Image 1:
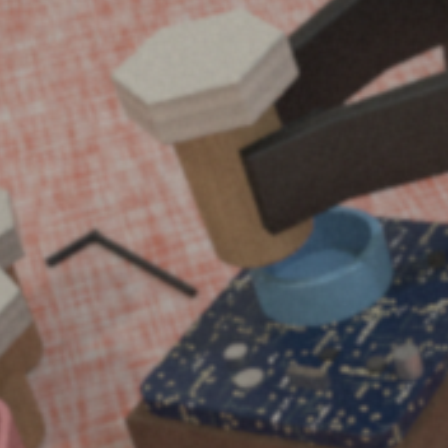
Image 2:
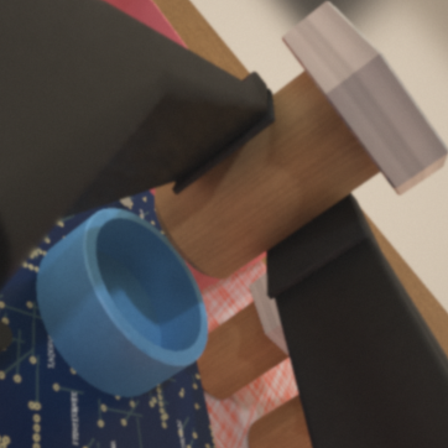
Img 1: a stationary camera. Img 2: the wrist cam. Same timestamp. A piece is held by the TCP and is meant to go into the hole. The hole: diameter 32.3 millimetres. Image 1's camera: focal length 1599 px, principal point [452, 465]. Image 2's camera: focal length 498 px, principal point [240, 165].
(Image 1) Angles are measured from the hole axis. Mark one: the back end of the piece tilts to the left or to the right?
left

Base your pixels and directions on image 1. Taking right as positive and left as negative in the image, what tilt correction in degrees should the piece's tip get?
-2°

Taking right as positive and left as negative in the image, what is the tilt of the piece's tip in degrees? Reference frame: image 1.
2°

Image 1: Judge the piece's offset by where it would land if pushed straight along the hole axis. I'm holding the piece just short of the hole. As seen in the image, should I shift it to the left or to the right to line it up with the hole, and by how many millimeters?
To the right, 12 mm

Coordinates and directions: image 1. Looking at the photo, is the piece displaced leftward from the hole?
Yes

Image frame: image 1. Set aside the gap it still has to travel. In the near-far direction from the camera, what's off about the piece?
It's too near the camera.

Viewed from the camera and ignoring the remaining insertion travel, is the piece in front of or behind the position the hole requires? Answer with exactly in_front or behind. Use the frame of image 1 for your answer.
in_front

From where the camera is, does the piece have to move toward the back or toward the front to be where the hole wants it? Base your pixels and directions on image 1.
back
